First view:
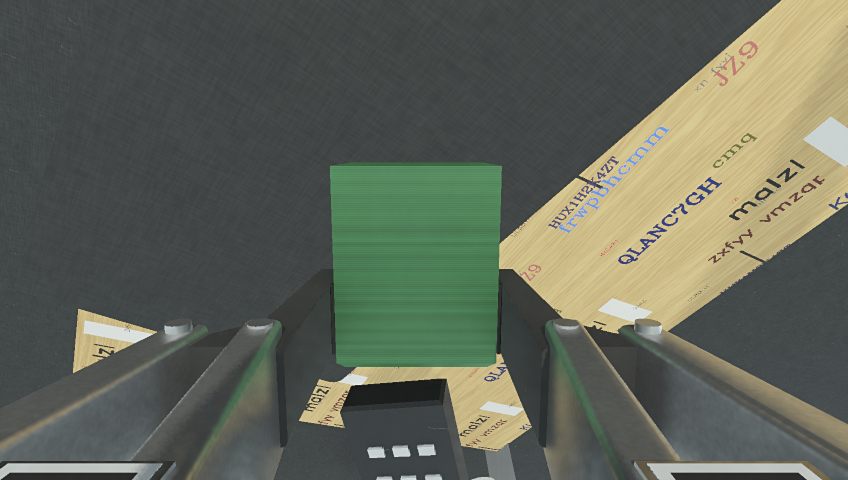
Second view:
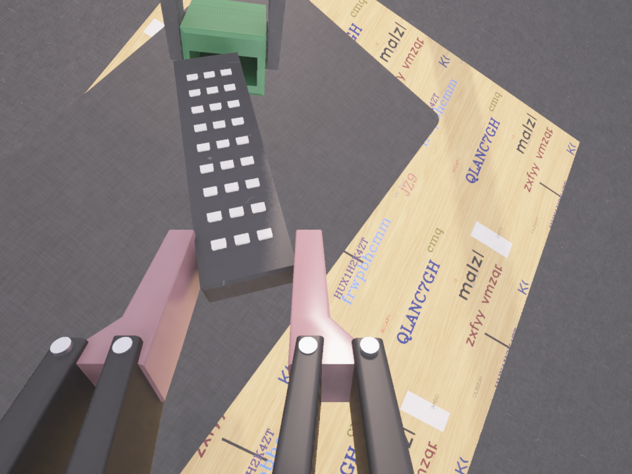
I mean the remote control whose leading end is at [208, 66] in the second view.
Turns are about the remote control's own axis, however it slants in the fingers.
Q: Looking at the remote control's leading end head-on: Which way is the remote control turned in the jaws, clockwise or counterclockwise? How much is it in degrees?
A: Counterclockwise, 1°
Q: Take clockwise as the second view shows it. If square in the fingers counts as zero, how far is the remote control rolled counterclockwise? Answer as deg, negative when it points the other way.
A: -1
